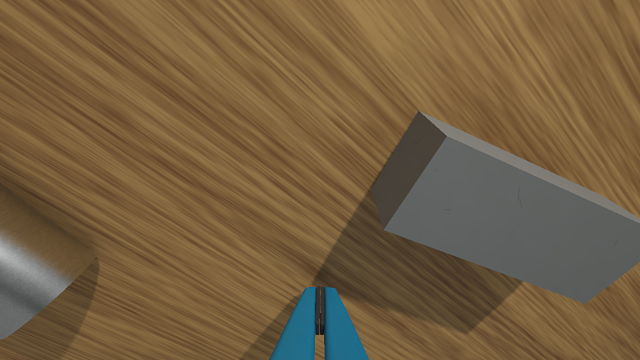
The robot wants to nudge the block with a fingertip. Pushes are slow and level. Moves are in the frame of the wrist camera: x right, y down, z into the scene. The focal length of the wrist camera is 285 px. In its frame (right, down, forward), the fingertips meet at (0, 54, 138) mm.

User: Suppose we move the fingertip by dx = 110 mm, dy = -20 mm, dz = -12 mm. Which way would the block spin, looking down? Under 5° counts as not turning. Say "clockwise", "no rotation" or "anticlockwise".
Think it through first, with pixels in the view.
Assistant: The push goes from (320, 291) to (567, 257).
In the view, it goes mostly right.
The center of mass is at (505, 210). Projected to the push's height, it's at (494, 199).
The push's line passes below the center of mass.
Pushing right, below the center of mass, turns it counterclockwise.
Answer: anticlockwise

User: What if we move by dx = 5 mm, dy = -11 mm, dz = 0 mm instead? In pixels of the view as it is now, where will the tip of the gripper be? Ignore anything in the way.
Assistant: (330, 268)

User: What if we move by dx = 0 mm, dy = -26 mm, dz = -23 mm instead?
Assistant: (320, 248)

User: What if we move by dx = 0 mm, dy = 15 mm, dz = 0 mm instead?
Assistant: (320, 321)

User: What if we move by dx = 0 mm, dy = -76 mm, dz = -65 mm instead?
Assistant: (320, 93)
